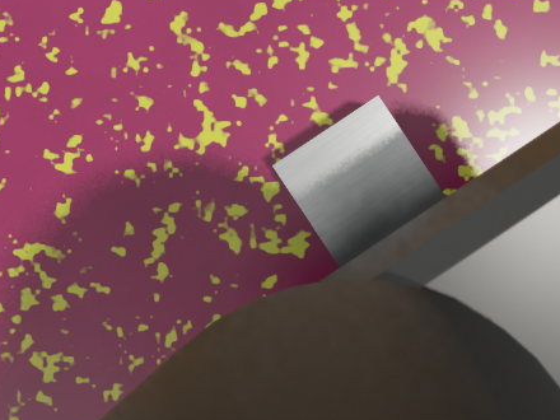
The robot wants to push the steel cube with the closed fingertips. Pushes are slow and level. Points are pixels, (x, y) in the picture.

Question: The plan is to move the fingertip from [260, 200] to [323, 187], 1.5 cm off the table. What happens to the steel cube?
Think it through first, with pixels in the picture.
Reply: In the picture, it goes mostly right.
The center of mass is at [364, 180].
The push's line passes through the center of mass.
Pushing right, through the center of mass, slides it with almost no turn.
Answer: It slides along with almost no turn.
